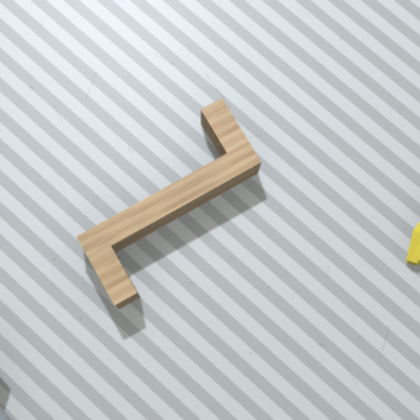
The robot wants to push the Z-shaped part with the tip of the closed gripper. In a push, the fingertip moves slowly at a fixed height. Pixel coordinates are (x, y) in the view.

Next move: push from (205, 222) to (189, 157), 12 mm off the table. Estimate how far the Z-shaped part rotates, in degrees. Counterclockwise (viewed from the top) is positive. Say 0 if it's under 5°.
22
